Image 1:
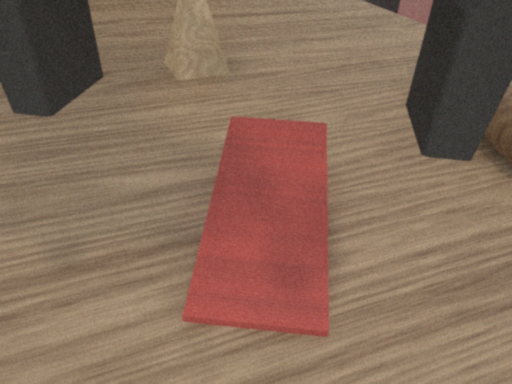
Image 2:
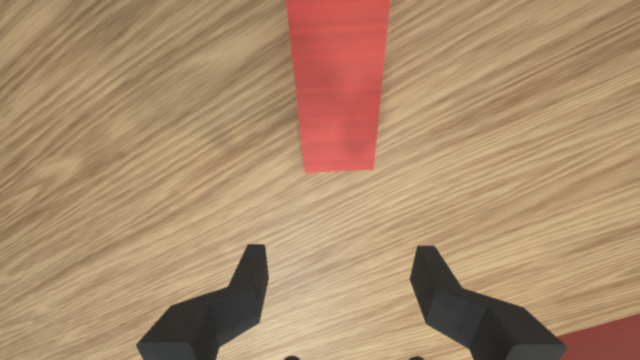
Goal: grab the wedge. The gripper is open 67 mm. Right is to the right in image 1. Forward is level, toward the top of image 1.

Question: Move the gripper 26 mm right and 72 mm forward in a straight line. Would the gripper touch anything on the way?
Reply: No.
